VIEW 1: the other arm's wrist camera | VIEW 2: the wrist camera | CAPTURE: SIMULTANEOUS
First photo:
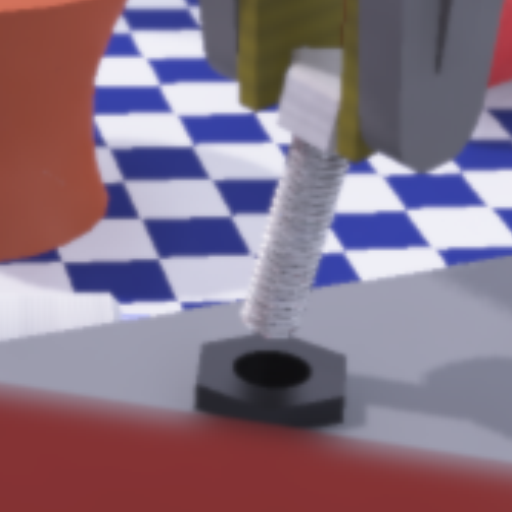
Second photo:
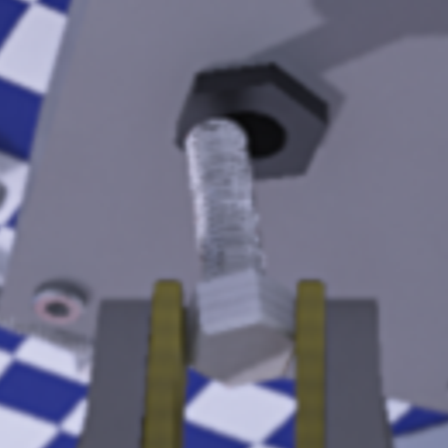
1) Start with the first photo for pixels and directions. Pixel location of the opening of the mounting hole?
[272, 368]
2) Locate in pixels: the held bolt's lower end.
[269, 322]
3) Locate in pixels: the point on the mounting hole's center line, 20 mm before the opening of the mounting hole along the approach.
[291, 133]
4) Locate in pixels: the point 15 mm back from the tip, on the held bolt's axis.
[317, 160]
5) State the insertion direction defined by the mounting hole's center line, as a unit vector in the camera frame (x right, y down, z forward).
[-0.08, 0.83, 0.55]
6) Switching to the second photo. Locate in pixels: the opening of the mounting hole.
[250, 135]
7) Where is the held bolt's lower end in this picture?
[215, 140]
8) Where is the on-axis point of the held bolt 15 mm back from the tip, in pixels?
[233, 276]
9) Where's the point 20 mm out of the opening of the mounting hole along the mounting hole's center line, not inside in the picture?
[230, 330]
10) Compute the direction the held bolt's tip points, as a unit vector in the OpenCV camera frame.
[-0.14, -0.64, 0.75]
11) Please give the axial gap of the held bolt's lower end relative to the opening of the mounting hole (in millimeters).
2.4
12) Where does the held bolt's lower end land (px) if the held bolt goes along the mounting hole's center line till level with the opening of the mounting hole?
[218, 118]
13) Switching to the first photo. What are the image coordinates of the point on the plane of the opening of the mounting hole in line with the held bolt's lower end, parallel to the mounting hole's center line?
[267, 349]
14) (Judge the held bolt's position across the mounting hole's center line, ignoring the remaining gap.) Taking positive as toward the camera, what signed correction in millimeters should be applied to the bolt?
+3.3 mm
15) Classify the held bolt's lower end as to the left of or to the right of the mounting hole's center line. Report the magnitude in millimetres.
0.5 mm left
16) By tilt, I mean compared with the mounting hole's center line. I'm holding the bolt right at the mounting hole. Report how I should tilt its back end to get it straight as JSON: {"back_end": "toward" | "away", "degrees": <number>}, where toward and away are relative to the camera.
{"back_end": "away", "degrees": 5}
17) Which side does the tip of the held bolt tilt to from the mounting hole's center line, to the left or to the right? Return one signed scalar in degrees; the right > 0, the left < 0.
-10
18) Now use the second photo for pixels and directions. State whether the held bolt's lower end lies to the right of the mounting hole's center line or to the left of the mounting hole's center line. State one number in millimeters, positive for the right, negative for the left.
-2.9
